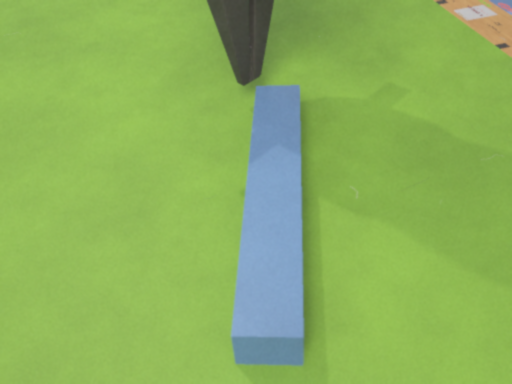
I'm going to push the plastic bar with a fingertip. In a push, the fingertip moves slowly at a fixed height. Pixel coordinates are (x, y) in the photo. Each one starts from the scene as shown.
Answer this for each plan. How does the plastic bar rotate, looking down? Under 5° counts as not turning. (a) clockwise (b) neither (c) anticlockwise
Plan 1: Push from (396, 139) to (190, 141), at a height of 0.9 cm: c
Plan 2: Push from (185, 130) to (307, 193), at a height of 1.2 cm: a
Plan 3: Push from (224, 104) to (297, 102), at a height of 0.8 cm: a
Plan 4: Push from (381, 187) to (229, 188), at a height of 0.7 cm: c
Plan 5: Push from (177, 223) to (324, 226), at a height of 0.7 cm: c
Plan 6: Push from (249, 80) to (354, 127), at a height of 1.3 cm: a
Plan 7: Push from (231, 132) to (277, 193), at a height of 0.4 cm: a
